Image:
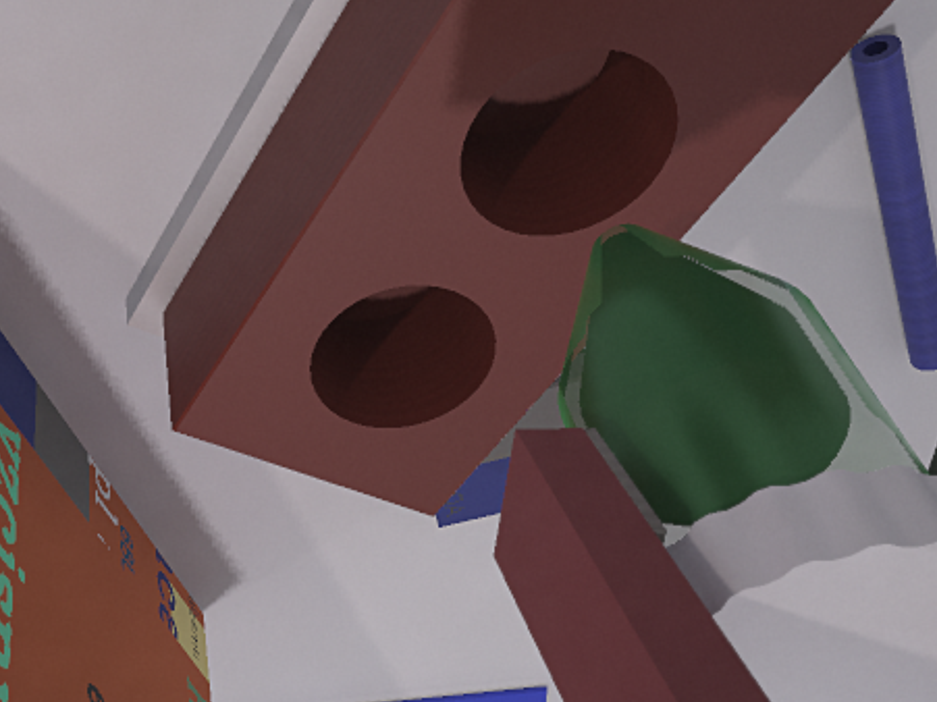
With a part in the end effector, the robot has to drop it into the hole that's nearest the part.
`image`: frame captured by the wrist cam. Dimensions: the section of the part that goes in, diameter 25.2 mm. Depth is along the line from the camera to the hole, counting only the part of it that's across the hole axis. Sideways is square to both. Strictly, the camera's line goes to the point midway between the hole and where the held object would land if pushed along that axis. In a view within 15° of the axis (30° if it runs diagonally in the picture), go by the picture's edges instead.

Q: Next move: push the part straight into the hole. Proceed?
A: Yes. It's lined up and straight, so slide it straight in.

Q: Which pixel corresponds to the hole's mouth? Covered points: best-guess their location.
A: (567, 147)

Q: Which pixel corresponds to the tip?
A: (620, 247)

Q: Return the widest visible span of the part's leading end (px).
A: 61

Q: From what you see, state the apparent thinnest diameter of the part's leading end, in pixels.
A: 42

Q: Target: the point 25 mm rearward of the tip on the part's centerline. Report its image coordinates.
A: (695, 388)

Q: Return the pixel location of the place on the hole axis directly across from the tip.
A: (620, 247)

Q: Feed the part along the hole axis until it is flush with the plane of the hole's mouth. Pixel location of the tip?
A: (567, 147)

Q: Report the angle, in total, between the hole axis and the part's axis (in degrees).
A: 0
